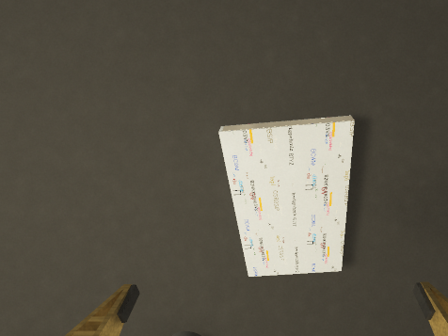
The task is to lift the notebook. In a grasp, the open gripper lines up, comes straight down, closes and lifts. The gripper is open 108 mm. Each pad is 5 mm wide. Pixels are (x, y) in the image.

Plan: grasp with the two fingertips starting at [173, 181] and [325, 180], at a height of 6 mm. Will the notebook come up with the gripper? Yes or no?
No
